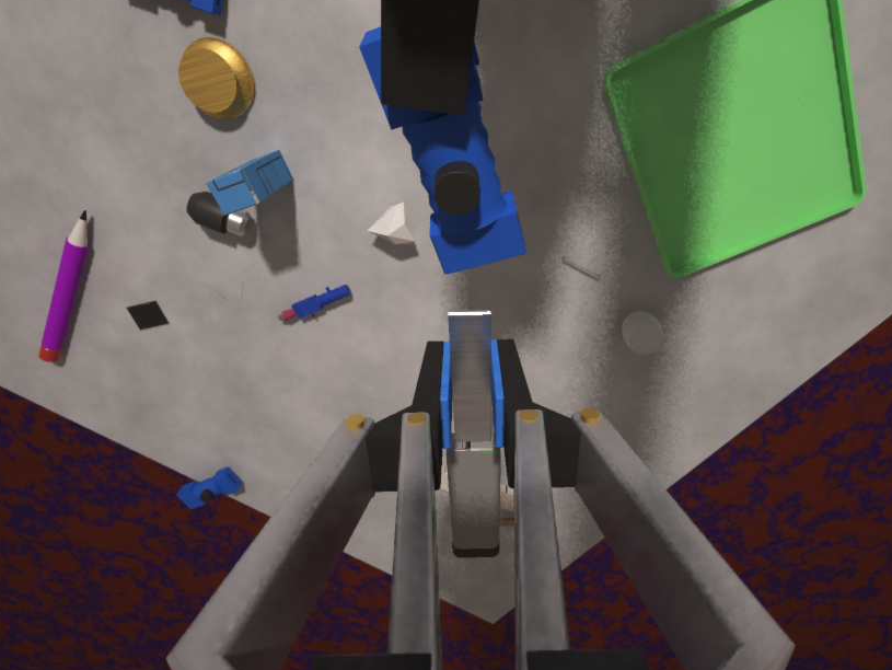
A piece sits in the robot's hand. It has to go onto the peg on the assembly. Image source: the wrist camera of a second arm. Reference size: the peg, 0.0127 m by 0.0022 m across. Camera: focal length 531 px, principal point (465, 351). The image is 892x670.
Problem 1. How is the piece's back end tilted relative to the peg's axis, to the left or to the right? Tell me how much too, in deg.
left, 15 degrees
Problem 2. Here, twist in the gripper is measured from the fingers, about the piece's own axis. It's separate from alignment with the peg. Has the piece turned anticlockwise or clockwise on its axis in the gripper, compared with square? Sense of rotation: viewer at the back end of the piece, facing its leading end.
anticlockwise
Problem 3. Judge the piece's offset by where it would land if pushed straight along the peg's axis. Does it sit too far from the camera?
Yes.
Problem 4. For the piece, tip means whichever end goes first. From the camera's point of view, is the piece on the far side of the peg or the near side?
The far side
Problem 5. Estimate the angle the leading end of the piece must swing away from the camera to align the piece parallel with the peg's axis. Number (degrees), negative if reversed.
-7
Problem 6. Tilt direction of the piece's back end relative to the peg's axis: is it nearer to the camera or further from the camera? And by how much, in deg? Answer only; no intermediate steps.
nearer, 7 degrees
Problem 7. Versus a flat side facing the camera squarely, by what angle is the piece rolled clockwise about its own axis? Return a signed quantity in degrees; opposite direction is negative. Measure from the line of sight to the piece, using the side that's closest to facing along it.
7
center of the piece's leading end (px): (483, 252)
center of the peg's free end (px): (469, 311)
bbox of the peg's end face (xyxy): [448, 308, 491, 313]
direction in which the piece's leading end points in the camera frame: [0.29, 0.70, 0.66]
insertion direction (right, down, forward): [0.03, 0.80, 0.59]
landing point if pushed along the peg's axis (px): (484, 305)
